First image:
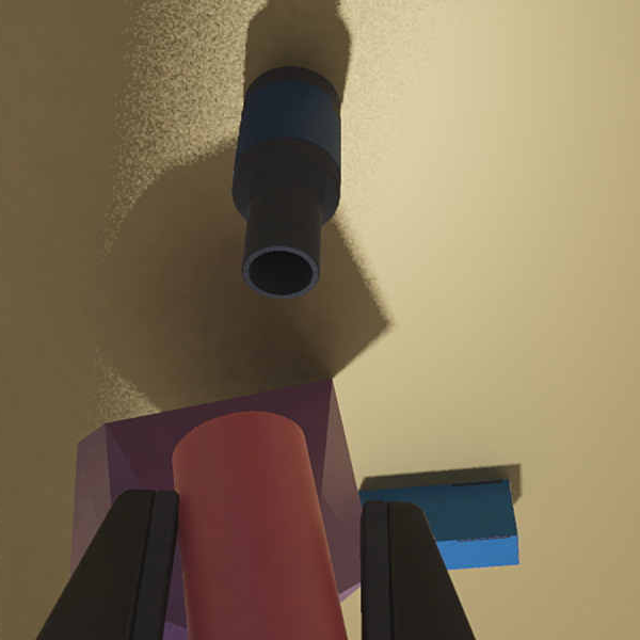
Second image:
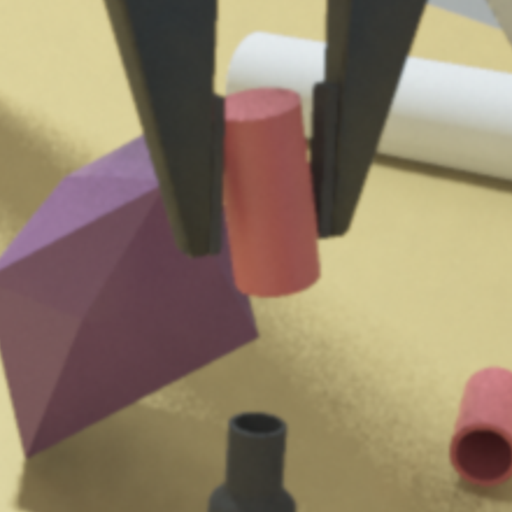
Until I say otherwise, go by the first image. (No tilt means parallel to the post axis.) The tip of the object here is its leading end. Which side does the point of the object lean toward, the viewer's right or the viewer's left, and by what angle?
The viewer's left, 12°

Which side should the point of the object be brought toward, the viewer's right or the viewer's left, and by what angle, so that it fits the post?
The viewer's right, 12°

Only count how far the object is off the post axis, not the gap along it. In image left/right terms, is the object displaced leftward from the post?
Yes

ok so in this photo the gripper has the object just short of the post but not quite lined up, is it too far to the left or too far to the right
too far to the left

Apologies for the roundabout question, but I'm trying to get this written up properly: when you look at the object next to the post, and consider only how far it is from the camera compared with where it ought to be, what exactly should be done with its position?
Move it closer to the camera

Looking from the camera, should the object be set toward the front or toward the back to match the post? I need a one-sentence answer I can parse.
It should be set toward the front.

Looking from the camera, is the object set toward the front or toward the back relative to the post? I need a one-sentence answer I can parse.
It is set toward the back.
